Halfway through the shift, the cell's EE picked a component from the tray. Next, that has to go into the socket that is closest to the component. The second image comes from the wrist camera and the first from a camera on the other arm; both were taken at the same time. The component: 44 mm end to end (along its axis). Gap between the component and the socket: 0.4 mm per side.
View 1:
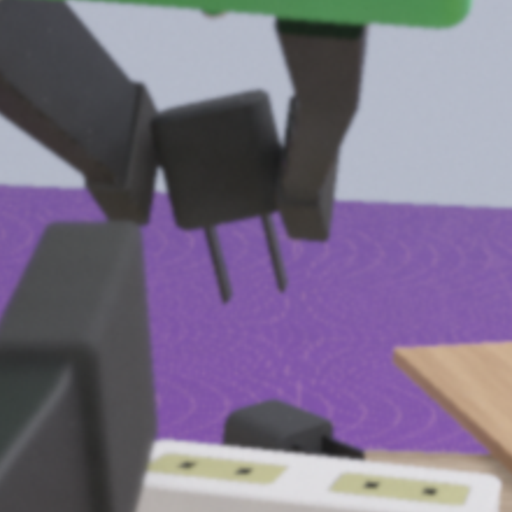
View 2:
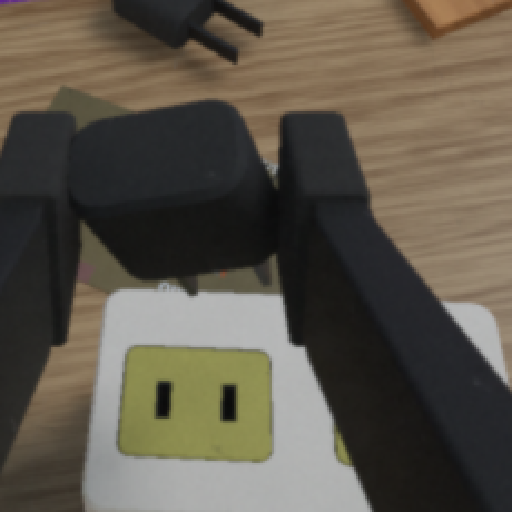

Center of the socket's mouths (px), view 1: [215, 468]
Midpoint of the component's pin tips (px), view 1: [256, 295]
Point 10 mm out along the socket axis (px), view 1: [219, 422]
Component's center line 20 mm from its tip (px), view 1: [234, 208]
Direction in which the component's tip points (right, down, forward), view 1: [0.21, 0.96, 0.20]
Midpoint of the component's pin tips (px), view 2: [230, 274]
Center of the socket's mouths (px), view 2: [196, 400]
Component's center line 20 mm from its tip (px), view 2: [198, 226]
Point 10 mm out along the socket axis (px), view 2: [196, 374]
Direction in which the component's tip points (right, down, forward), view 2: [0.28, 0.52, 0.81]
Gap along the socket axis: 38.2 mm
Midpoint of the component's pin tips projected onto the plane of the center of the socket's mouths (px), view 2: [222, 388]
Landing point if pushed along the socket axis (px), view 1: [241, 468]
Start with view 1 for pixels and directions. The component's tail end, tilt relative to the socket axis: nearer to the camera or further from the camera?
Nearer
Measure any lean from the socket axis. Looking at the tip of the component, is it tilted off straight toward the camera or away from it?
Away
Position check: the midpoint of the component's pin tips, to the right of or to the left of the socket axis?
Right
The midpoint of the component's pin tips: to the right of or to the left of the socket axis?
Right
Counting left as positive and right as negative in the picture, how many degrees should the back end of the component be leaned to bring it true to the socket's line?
-18°
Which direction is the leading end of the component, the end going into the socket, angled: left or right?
right
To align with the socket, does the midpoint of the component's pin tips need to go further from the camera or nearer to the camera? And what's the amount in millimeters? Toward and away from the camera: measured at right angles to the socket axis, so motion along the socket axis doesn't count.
Nearer, 1.8 mm
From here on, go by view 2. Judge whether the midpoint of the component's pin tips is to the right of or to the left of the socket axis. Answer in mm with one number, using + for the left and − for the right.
-5.1
